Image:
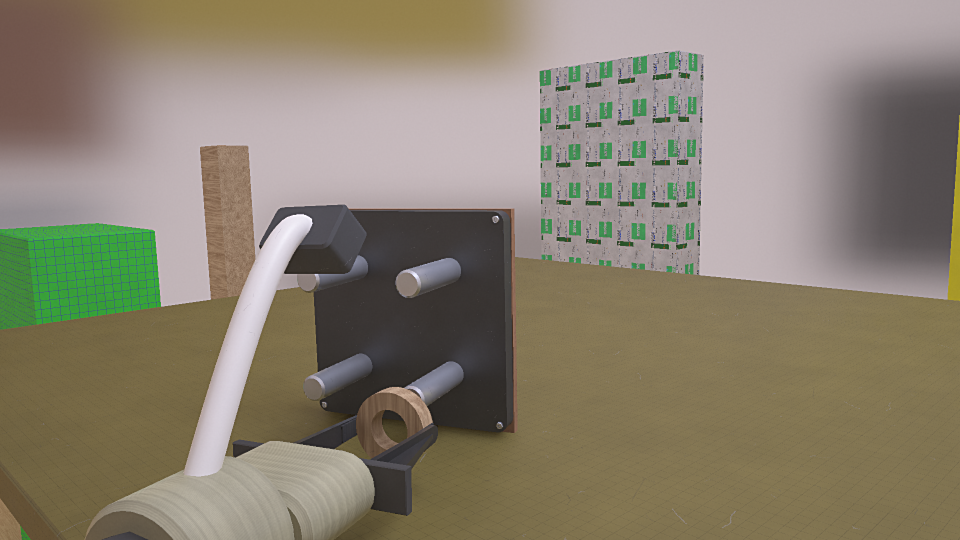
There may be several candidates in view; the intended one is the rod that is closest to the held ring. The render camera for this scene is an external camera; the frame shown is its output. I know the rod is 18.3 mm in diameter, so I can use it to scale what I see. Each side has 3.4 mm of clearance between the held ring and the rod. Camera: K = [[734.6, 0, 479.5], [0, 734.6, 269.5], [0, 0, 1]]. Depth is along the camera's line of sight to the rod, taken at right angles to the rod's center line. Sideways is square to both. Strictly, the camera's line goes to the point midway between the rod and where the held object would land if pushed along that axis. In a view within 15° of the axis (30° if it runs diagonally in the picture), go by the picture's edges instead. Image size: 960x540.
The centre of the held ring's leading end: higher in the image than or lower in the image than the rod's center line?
Lower
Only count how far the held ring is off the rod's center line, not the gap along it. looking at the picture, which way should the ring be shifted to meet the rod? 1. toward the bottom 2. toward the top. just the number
2
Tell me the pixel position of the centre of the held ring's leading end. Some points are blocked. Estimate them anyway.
[399, 423]
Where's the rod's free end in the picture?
[411, 400]
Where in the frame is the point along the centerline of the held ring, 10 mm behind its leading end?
[391, 428]
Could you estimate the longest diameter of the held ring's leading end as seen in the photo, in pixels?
76
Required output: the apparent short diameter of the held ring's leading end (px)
63
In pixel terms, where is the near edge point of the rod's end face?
[419, 394]
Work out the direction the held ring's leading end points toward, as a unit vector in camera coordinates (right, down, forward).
[0.38, -0.10, 0.92]
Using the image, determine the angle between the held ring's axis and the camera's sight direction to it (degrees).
33.7
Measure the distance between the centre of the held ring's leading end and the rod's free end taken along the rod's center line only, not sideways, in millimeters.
25.1
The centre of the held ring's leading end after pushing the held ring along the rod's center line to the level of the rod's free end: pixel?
[418, 411]
